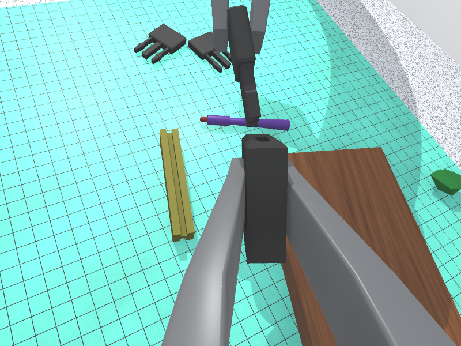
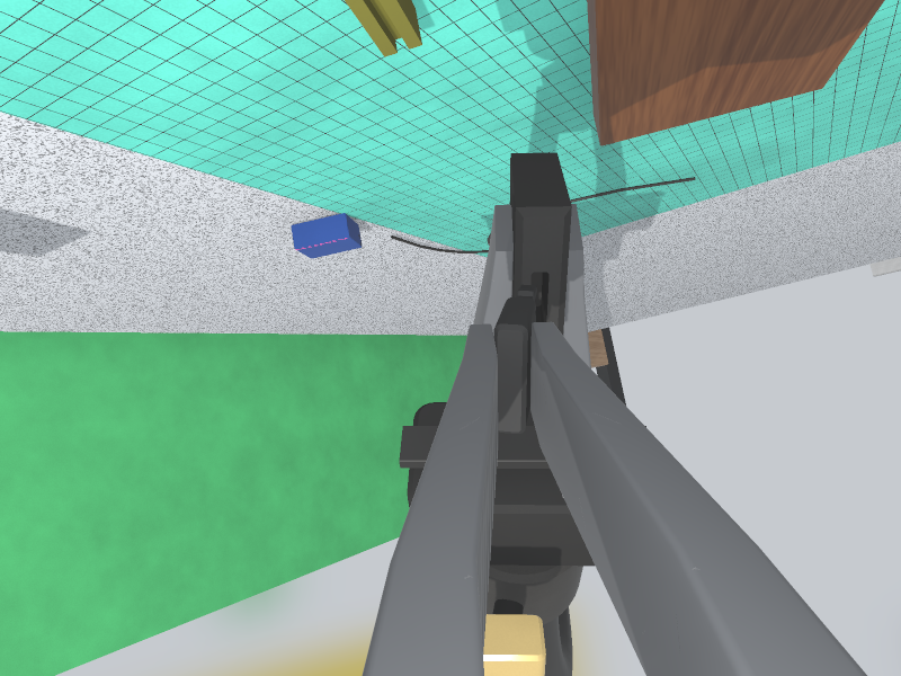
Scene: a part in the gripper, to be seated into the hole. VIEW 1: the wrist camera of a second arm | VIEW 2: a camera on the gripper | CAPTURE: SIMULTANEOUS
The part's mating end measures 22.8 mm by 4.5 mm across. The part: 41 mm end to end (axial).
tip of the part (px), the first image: (253, 122)
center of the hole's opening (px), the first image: (262, 138)
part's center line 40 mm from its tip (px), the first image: (236, 24)
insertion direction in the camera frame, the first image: [0.01, 0.98, 0.18]
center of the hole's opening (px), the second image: (538, 308)
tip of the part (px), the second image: (528, 320)
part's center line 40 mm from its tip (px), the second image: (510, 380)
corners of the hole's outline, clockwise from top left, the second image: (531, 272), (549, 272), (545, 341), (528, 341)
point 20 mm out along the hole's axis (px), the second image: (543, 347)
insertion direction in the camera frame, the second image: [0.03, -0.55, 0.83]
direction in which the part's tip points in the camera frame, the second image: [0.20, -0.35, 0.91]
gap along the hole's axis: 6.7 mm
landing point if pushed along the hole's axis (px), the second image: (526, 307)
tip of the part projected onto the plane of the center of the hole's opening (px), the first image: (253, 138)
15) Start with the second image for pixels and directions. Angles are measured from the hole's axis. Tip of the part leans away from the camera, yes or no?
Yes
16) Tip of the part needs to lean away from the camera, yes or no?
No
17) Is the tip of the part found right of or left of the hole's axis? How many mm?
left, 3.4 mm
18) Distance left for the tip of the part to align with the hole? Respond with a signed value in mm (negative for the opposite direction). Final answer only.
-3.4
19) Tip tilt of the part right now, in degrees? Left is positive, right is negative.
-7°
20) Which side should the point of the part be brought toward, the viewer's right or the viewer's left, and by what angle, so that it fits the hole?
The viewer's left, 7°
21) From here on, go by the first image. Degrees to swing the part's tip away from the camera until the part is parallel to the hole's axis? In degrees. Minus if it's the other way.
12
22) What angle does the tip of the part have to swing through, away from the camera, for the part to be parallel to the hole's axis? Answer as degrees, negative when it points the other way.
12
